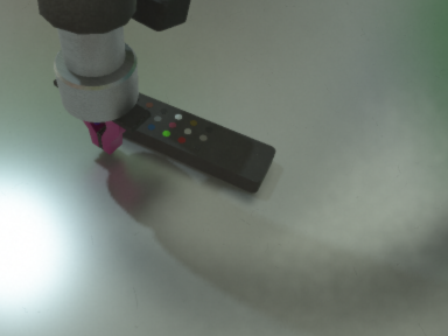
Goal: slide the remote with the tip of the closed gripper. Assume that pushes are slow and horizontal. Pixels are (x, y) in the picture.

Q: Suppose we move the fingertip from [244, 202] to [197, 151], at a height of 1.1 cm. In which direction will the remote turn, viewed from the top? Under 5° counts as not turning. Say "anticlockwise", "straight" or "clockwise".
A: anticlockwise
